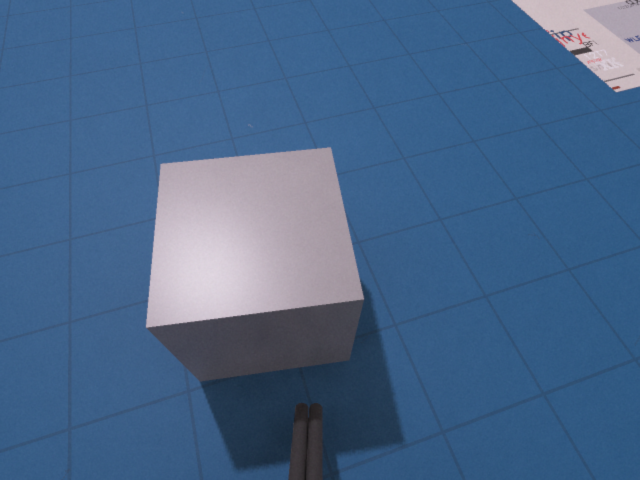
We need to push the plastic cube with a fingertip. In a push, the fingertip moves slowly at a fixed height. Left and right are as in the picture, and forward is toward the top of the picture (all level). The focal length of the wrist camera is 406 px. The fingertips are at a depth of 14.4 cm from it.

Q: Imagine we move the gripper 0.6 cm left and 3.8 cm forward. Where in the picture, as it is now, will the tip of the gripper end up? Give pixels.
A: (296, 318)

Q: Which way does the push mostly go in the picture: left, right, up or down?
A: up

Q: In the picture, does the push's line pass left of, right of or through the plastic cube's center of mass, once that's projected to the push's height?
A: Right of it

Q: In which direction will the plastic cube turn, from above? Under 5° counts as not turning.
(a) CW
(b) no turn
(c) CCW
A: c

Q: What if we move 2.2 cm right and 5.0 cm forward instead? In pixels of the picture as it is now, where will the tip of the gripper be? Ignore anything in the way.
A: (362, 291)
